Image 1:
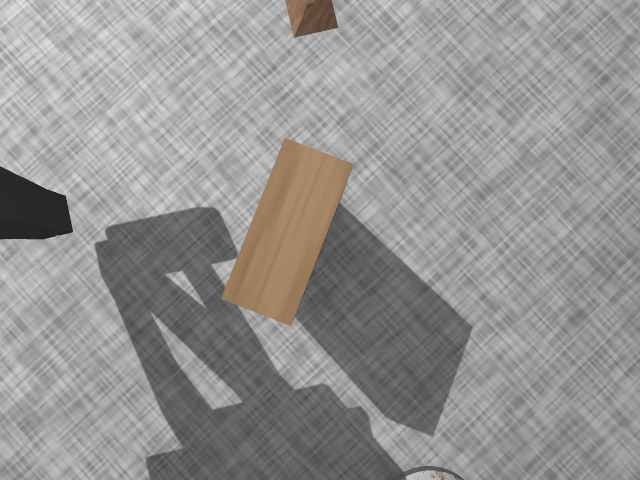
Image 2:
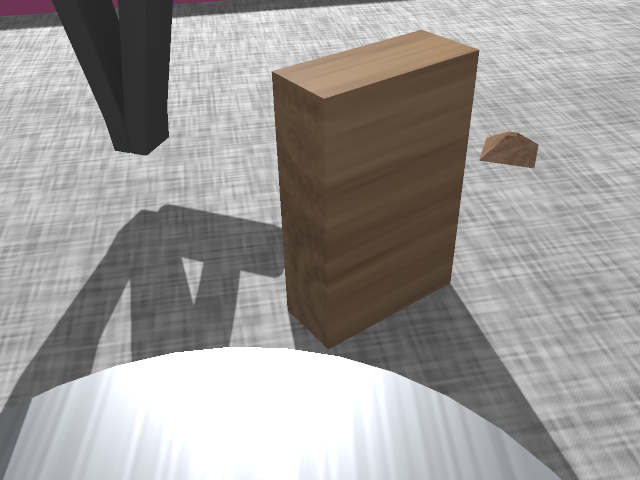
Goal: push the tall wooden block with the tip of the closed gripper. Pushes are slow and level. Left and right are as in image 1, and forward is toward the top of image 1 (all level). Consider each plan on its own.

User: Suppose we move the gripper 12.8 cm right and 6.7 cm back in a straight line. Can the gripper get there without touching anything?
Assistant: No.

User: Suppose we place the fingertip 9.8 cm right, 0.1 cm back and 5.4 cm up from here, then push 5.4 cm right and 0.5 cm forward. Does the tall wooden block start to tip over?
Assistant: Yes

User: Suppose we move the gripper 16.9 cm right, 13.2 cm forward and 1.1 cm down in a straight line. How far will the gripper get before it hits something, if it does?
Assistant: All the way
